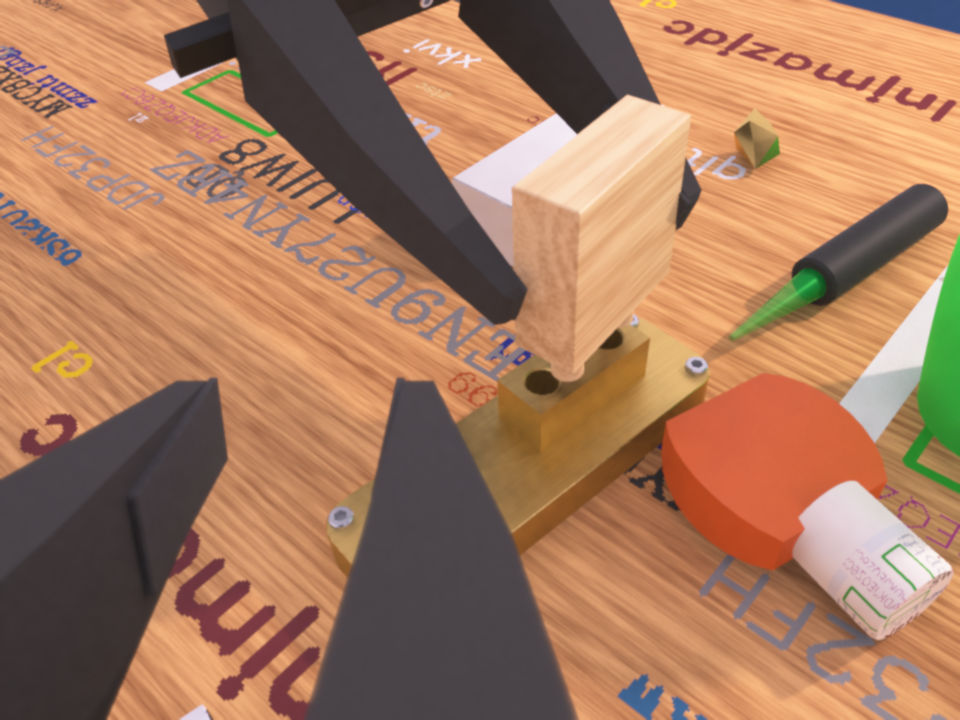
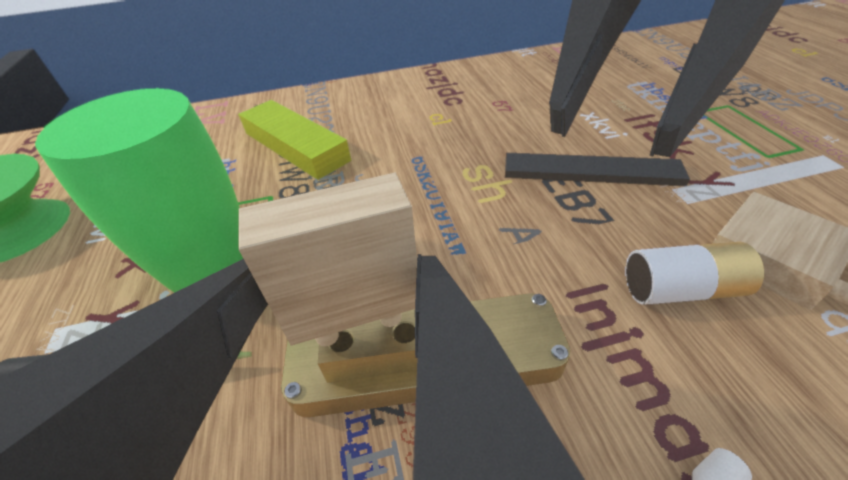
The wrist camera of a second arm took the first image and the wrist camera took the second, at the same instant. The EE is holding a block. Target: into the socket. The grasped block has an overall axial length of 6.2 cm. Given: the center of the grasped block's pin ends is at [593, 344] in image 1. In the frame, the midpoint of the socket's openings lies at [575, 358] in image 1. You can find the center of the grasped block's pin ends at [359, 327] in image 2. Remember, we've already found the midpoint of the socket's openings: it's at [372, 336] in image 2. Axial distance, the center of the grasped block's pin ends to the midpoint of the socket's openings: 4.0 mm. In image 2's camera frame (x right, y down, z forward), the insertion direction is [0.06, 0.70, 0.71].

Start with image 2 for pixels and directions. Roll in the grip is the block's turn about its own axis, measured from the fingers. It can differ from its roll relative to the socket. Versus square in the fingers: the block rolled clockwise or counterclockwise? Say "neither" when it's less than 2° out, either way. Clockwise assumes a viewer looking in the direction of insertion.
Counterclockwise
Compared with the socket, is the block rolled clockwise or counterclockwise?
Counterclockwise
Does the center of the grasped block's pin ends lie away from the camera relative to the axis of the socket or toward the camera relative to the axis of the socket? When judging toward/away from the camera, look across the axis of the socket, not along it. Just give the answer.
Away
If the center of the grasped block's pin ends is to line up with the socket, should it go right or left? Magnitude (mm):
Right, 4 mm
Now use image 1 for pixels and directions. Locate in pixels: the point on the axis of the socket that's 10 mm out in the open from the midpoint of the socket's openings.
[576, 332]
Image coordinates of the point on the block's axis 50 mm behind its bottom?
[602, 191]
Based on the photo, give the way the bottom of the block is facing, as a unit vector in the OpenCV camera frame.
[0.05, 0.70, 0.71]
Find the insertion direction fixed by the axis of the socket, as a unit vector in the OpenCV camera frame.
[0.04, 0.70, 0.71]
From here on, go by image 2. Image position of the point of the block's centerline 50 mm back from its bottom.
[332, 236]
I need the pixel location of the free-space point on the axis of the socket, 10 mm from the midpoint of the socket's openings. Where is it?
[368, 322]
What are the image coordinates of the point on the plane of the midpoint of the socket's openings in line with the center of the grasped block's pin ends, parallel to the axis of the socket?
[361, 333]
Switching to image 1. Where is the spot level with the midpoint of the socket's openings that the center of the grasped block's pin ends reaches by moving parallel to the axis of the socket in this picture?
[592, 354]
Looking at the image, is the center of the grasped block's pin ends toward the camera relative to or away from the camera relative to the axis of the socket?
Away
